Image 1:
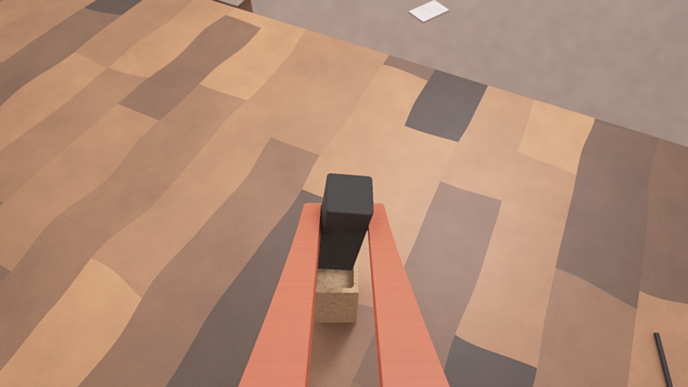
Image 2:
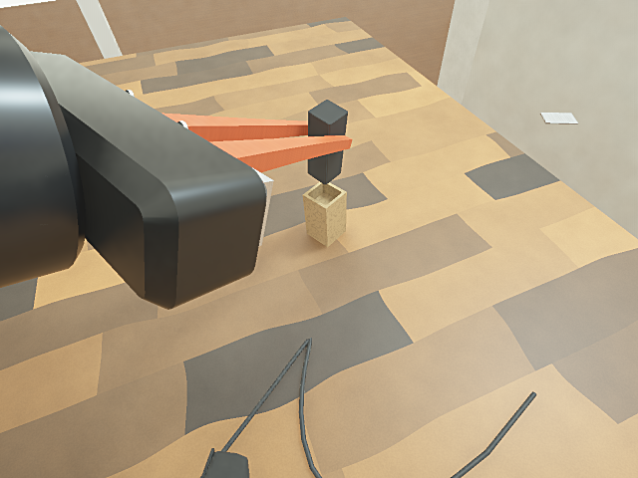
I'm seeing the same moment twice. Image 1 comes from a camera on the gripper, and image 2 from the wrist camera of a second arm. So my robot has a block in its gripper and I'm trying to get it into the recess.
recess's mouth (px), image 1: (335, 270)
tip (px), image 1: (334, 252)
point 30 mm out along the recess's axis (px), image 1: (333, 238)
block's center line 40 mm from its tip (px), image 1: (347, 203)
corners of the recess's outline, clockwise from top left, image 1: (317, 254), (353, 254), (353, 288), (315, 288)
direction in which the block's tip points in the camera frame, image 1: [-0.13, 0.55, 0.83]
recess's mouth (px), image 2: (324, 193)
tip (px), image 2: (324, 172)
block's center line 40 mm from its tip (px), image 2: (327, 121)
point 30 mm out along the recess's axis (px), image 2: (323, 157)
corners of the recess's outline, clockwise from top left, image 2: (306, 194), (323, 181), (342, 192), (325, 205)
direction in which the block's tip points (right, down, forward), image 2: [-0.05, 0.56, 0.82]
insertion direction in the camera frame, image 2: [0.03, 0.65, 0.76]
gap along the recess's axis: 17 mm
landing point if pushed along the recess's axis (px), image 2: (325, 193)
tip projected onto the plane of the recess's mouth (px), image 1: (335, 269)
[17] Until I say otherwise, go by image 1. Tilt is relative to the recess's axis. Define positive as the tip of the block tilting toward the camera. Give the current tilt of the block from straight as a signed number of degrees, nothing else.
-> -2
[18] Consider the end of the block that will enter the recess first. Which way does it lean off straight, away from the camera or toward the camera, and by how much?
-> Away from the camera, 2°
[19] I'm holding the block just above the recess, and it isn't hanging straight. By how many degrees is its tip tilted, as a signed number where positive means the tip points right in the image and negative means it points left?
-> -8°
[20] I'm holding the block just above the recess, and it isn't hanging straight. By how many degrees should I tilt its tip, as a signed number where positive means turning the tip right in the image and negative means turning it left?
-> 8°
